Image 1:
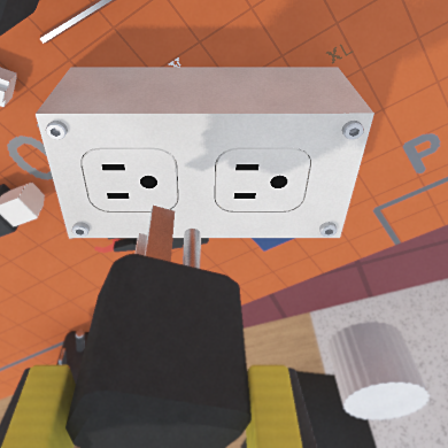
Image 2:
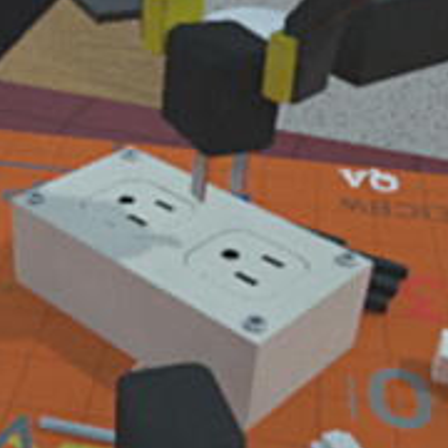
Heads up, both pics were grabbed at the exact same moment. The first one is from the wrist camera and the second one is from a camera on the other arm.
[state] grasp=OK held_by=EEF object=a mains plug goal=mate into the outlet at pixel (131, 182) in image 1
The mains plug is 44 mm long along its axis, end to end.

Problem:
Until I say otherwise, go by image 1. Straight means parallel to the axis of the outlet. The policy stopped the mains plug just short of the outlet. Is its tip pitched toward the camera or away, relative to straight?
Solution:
Its tip is pitched toward the camera.

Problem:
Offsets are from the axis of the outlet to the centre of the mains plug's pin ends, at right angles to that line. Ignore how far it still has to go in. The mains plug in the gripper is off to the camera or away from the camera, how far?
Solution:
To the camera, 4.0 mm.

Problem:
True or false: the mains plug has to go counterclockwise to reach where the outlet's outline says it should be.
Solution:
True.

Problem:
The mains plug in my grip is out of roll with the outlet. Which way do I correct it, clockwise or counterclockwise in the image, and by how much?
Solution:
Counterclockwise, by 22°.

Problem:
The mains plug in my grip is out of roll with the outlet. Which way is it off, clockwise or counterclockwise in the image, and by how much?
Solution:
Clockwise, by 22°.

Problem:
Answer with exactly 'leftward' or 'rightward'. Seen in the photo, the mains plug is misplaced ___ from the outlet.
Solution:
rightward
